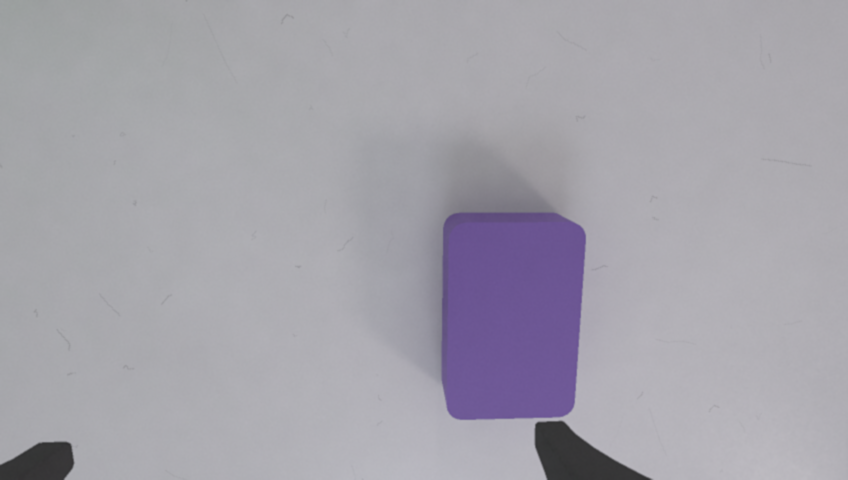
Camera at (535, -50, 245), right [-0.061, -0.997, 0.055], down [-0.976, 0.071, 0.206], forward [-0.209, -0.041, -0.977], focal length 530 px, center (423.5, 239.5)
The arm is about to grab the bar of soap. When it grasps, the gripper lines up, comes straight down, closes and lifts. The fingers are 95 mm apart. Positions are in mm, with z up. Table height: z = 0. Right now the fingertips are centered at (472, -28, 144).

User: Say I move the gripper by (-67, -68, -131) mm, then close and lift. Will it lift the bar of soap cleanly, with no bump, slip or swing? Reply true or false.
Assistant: true

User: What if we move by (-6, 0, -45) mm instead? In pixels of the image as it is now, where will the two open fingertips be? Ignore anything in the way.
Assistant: (168, 378) and (495, 366)

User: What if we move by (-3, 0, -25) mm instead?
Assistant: (133, 404) and (510, 390)
